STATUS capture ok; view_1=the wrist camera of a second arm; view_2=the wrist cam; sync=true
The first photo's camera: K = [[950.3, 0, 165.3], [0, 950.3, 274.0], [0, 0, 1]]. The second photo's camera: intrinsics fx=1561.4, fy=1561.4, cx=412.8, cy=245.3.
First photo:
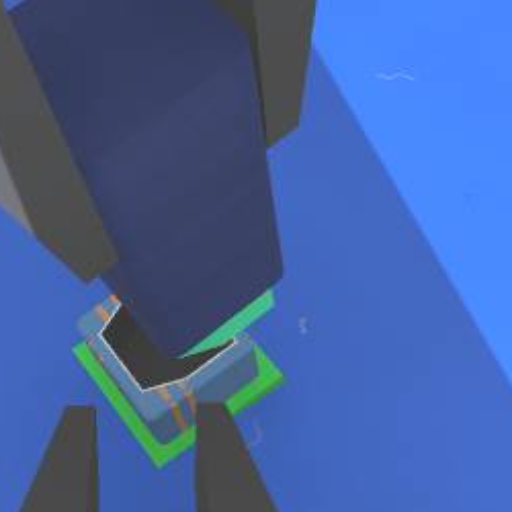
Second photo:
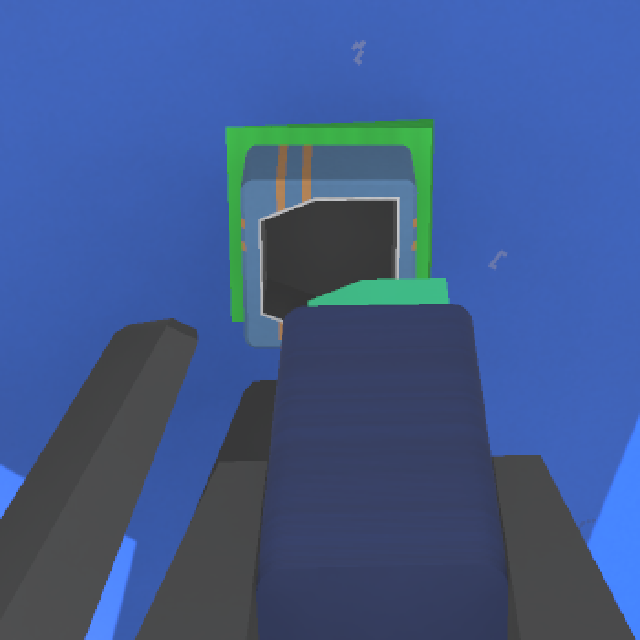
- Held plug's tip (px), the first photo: (196, 298)
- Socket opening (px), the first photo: (162, 332)
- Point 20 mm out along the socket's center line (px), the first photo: (135, 265)
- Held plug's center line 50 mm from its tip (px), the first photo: (108, 46)
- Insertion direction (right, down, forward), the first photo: [0.16, 0.46, 0.87]
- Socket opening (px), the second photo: (329, 267)
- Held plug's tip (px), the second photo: (378, 344)
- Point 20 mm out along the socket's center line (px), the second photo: (329, 354)
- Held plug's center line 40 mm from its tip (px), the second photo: (382, 582)
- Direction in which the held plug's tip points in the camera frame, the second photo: [-0.03, -0.41, 0.91]
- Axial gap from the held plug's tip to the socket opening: 10 mm
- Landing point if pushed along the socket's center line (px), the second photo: (375, 300)
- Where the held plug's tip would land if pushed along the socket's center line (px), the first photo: (206, 331)
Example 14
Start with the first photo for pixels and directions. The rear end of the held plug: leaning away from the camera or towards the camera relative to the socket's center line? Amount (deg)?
Towards, 0.9 degrees
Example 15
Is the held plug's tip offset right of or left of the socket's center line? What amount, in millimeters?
Right, 6 mm
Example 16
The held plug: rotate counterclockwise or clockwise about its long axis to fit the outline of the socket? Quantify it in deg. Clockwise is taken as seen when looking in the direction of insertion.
Clockwise, 1.4 degrees
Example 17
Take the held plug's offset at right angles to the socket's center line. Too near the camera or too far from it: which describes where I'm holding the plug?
Too near the camera.
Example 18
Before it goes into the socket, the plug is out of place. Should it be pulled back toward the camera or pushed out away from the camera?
Pushed out
